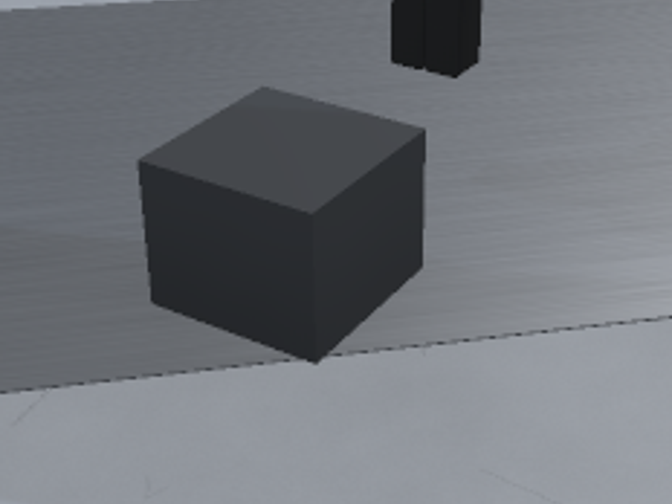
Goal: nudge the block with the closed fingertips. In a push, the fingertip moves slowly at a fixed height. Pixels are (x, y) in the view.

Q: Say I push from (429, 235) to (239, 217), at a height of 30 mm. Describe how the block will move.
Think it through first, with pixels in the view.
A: In the view, it goes mostly left.
The center of mass is at (287, 216). Projected to the push's height, it's at (285, 164).
The push's line passes below the center of mass.
Pushing left, below the center of mass, turns it clockwise.
Answer: It slides, and turns clockwise by about 40° (seen from above).
